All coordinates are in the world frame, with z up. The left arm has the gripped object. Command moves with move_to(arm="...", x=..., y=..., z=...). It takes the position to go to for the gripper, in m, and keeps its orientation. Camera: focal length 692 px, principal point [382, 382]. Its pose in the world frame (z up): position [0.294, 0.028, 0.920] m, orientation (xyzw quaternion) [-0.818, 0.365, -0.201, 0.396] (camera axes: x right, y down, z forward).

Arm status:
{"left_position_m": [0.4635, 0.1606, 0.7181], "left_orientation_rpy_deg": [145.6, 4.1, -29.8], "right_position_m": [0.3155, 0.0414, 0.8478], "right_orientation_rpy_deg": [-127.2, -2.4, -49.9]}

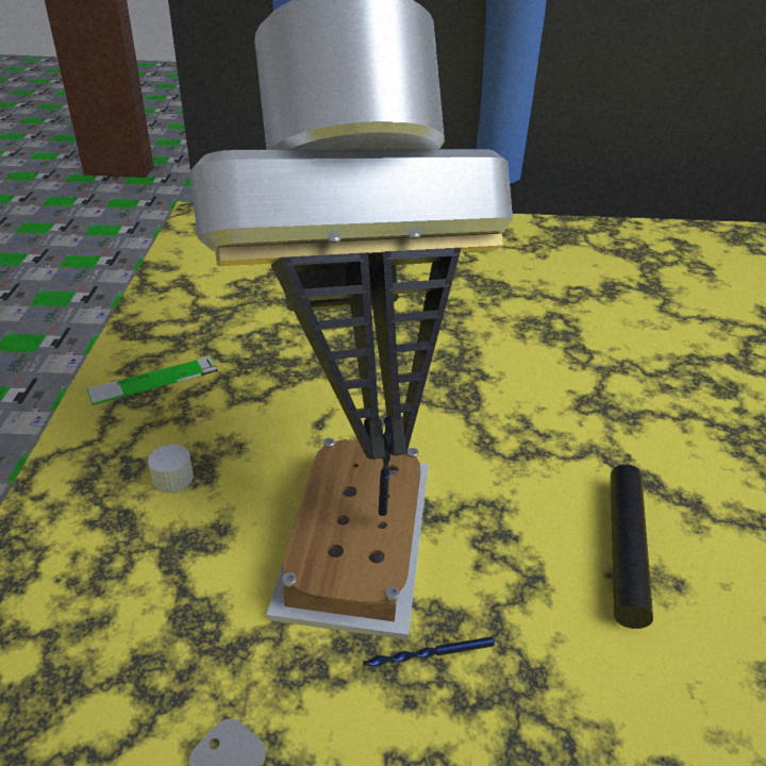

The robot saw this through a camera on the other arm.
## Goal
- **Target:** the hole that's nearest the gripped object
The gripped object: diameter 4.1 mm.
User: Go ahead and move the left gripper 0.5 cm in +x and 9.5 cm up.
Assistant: move_to(arm="left", x=0.4685, y=0.1606, z=0.8131)
